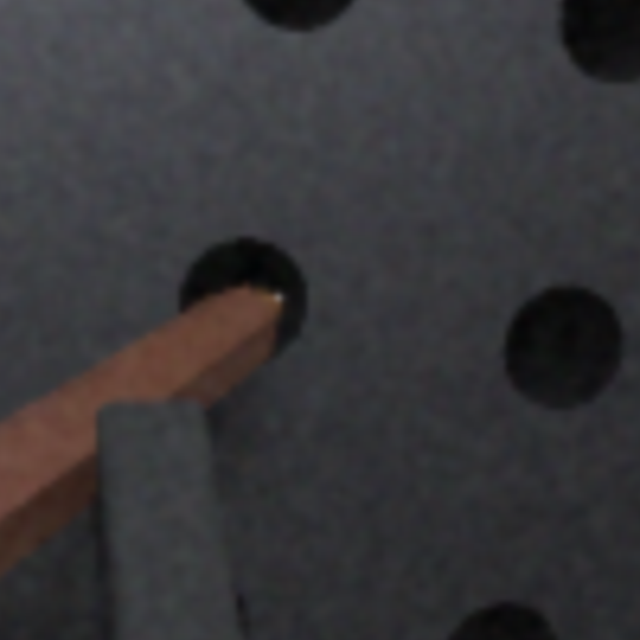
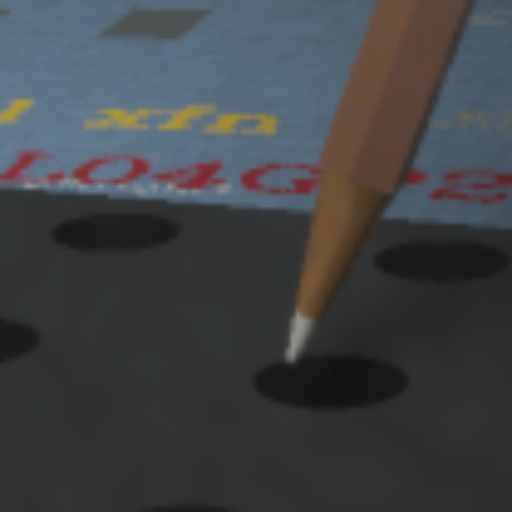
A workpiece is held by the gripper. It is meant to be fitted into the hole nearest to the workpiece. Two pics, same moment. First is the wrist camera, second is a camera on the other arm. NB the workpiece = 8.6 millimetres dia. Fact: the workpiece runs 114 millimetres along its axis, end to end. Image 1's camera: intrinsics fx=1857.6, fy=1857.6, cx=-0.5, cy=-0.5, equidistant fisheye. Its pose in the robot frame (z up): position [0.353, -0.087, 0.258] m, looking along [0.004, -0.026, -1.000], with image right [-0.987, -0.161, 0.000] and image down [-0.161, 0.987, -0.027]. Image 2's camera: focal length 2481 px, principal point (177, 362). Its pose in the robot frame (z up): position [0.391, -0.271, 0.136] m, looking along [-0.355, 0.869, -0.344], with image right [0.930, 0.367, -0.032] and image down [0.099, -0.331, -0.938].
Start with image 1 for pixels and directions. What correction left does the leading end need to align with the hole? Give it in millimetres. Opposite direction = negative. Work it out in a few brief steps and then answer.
Leading end at (278, 298), hole at (243, 302)
Gap along the axis ≈ 2.3 mm
Pushed straight in, it lands at (275, 295)
Its miss has a component of 31.5 px right
Scale that way ≈ 8.87 px/mm
Offset = 31.5 / 8.87 = 3.6 mm
So: 3.6

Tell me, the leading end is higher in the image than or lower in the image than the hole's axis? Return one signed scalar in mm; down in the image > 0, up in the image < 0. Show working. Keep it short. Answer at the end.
Leading end at (278, 298), hole at (243, 302)
Gap along the axis ≈ 2.3 mm
Pushed straight in, it lands at (275, 295)
Its miss has a component of 6.8 px up in the image
Scale that way ≈ 8.86 px/mm
Offset = 6.8 / 8.86 = 0.8 mm
So: -0.8

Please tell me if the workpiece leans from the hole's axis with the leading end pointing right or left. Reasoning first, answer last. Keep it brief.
Leading end at (278, 298)
50 mm back along its center line: (156, 385)
If it were straight, that would be at (365, 376)
The difference has a component of 204.1 px left
At about 11.74 px/mm, that's 204.1 / 11.74 = 17.4 mm
Its tail end leans asin(17.4 / 50) = 20° that way, so its leading end points right
So: right

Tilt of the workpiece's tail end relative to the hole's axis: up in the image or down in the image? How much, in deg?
1° down
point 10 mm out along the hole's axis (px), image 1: (255, 315)
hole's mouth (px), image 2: (330, 381)
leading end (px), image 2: (291, 359)
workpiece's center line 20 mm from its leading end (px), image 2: (364, 165)
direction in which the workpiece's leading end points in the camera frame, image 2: [-0.31, 0.87, 0.38]
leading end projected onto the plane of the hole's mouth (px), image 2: (292, 382)
